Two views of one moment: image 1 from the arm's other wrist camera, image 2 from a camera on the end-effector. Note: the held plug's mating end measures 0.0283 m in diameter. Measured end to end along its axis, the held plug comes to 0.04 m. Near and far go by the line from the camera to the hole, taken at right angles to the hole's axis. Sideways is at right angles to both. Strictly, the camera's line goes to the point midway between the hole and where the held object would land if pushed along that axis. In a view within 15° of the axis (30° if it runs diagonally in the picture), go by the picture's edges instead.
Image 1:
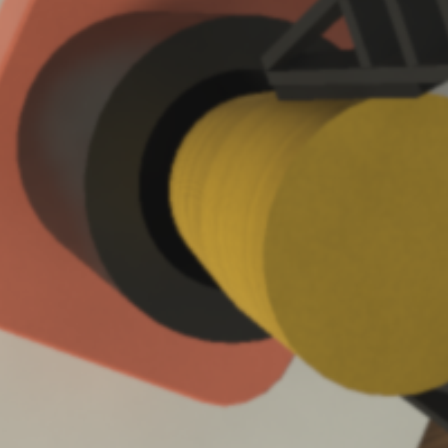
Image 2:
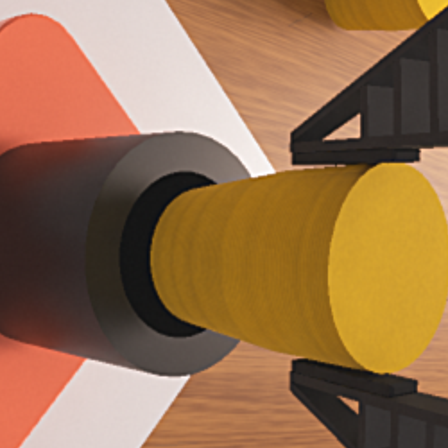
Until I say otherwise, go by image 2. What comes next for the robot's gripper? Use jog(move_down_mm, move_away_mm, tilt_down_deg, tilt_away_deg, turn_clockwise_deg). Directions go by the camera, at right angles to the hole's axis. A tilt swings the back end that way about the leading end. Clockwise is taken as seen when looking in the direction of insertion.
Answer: jog(0.0, -0.1, 0, 0, 0)
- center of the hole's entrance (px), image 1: (246, 181)
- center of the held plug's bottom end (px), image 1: (257, 186)
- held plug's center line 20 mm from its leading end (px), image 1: (322, 212)
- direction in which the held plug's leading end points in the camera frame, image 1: [-0.35, -0.11, 0.93]
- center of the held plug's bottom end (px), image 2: (203, 256)
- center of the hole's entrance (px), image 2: (185, 254)
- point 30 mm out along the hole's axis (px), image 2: (318, 264)
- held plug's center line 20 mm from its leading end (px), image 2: (290, 261)
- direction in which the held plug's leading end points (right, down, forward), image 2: [-0.70, 0.00, 0.71]
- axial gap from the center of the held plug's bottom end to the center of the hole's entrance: 4 mm
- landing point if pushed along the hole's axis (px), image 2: (186, 254)
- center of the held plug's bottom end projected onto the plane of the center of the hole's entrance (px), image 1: (245, 181)
